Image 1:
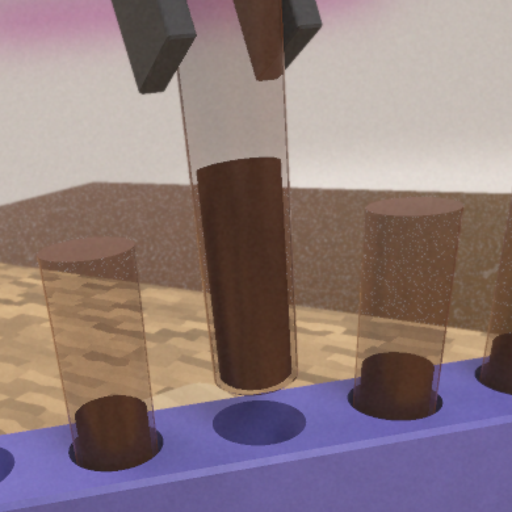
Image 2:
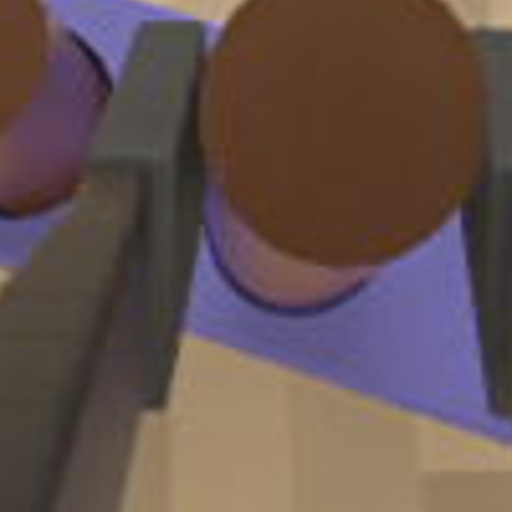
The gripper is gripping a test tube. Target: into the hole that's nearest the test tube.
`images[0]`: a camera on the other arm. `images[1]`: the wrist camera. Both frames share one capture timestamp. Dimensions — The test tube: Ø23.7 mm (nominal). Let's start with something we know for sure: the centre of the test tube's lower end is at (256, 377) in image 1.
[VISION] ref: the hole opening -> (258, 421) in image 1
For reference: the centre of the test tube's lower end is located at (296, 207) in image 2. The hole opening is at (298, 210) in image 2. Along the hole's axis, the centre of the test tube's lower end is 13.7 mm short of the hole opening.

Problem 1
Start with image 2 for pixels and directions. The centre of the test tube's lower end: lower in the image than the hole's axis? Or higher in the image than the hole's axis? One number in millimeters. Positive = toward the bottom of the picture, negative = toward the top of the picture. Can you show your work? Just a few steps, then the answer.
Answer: Bottom at (296, 207), hole at (298, 210)
Gap along the axis ≈ 13.7 mm
Pushed straight in, it lands at (298, 217)
Its miss has a component of 7.0 px toward the bottom of the picture
Scale that way ≈ 7.68 px/mm
Offset = 7.0 / 7.68 = 0.9 mm
So: 0.9

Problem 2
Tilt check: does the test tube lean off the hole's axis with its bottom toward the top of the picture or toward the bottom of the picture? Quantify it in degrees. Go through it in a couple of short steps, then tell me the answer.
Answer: Bottom at (296, 207)
50 mm back along its center line: (314, 170)
If it were straight, that would be at (288, 162)
The difference has a component of 7.3 px toward the bottom of the picture
At about 9.97 px/mm, that's 7.3 / 9.97 = 0.7 mm
Its back end leans asin(0.7 / 50) = 1° that way, so its bottom points toward the top of the picture
So: 1 deg up
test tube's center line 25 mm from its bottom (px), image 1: (248, 292)
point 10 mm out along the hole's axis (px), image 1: (258, 390)
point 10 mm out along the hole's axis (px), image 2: (297, 203)
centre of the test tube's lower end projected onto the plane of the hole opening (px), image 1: (256, 420)
